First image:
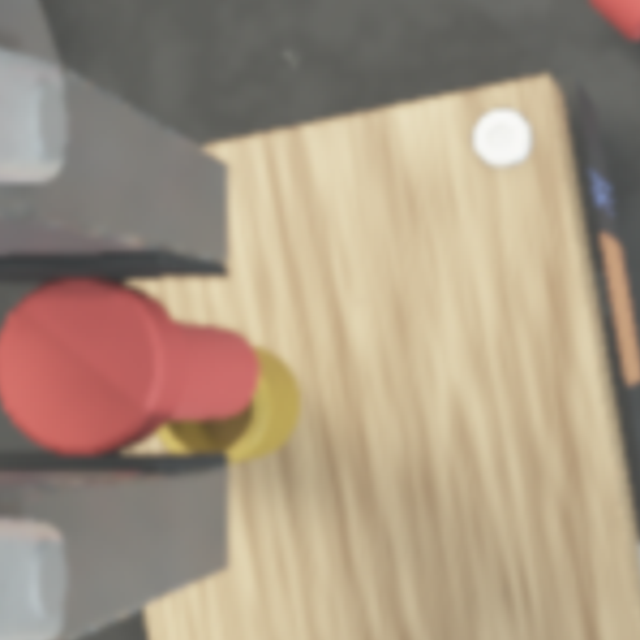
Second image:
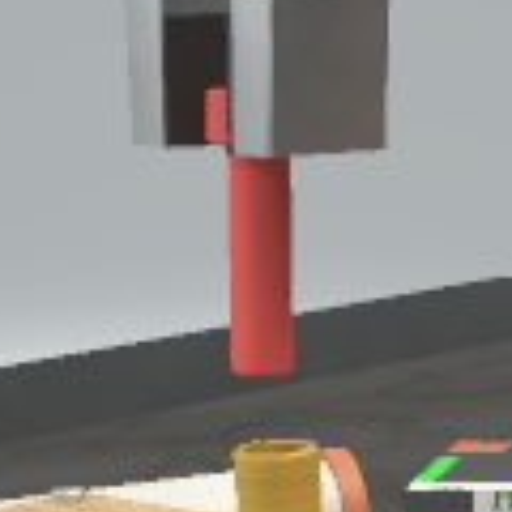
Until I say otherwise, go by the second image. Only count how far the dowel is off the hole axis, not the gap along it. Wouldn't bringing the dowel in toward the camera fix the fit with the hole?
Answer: No
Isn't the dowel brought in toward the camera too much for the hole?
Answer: Yes
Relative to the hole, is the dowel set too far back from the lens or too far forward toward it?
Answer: Too far forward toward the lens, 5.2 mm.
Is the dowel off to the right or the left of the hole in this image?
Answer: The left
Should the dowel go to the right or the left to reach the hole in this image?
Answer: The right
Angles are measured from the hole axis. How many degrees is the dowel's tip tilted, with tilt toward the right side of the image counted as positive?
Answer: -3°
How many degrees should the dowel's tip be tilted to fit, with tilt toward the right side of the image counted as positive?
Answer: 3°
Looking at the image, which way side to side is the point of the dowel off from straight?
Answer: Left
